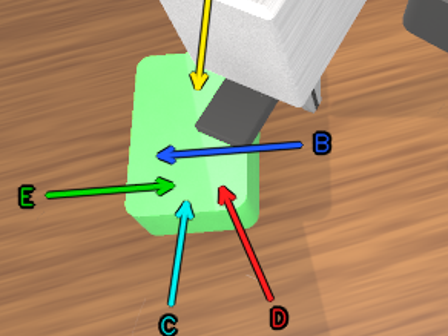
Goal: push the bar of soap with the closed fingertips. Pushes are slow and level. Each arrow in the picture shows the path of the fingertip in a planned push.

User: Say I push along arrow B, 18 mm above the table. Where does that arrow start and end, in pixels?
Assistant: From (299, 144) to (159, 155)

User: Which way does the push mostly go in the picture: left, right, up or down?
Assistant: left

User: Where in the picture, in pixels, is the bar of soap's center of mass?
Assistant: (197, 141)

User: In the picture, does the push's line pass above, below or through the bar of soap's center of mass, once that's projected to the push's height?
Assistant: Below it

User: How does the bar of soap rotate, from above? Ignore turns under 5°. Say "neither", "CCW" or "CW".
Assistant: CW
